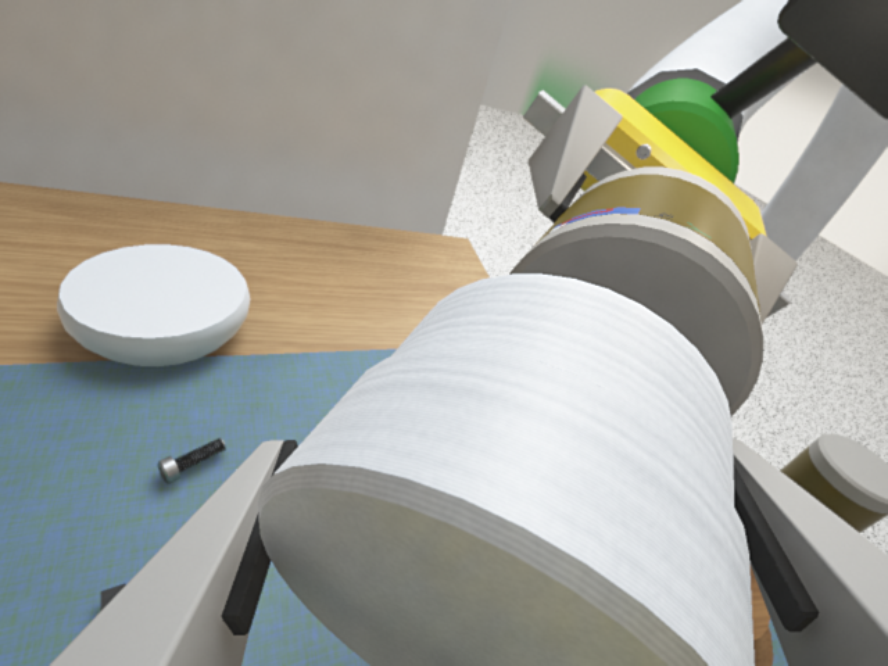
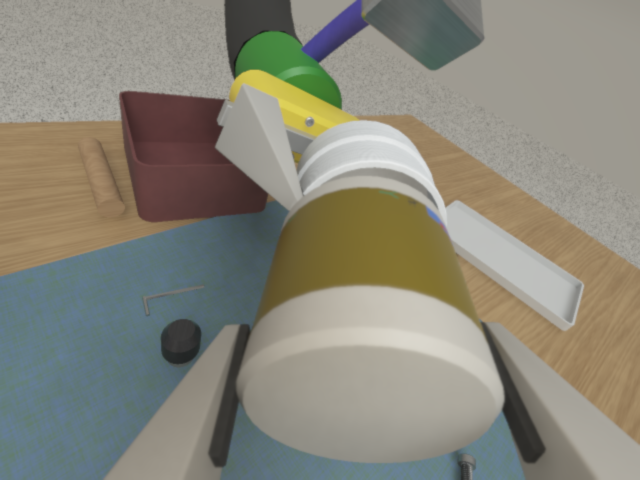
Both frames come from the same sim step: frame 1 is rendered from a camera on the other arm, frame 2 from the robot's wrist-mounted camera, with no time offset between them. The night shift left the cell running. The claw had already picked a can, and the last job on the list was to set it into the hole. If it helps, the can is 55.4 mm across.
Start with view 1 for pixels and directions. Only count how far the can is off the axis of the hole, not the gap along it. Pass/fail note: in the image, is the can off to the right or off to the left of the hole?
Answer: Off to the right

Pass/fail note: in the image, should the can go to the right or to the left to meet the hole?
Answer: To the left

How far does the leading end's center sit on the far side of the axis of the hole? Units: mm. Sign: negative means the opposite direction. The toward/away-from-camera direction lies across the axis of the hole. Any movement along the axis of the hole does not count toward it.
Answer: -5.0

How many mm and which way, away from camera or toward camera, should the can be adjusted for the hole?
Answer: 5.0 mm away from the camera.

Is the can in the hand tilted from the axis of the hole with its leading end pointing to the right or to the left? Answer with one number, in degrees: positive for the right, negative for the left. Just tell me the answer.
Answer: -2

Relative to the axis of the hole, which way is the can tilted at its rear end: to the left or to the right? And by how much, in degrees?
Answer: right, 2°

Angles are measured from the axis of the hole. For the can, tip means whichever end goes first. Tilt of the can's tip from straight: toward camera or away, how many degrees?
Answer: Toward, 5°
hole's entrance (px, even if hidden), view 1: (549, 411)
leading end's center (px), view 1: (610, 351)
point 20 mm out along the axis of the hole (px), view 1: (573, 352)
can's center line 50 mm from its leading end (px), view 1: (641, 265)
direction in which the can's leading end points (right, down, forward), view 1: [-0.44, 0.46, -0.77]
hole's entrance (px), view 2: (367, 234)
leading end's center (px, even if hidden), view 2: (362, 245)
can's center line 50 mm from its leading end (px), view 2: (364, 389)
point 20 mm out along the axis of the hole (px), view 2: (373, 266)
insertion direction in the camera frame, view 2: [0.00, -0.56, 0.83]
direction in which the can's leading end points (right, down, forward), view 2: [0.07, -0.61, 0.79]
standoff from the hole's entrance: 18.1 mm
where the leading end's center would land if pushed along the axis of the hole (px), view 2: (357, 217)
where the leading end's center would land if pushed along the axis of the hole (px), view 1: (593, 408)

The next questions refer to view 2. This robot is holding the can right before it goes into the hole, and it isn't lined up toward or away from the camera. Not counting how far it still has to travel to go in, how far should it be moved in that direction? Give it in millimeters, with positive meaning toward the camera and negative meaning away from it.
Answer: -8.5 mm

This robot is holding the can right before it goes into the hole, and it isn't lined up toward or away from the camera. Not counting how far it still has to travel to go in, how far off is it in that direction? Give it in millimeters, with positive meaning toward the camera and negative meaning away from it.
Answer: +8.5 mm

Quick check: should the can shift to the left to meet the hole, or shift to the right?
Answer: It should shift to the right.
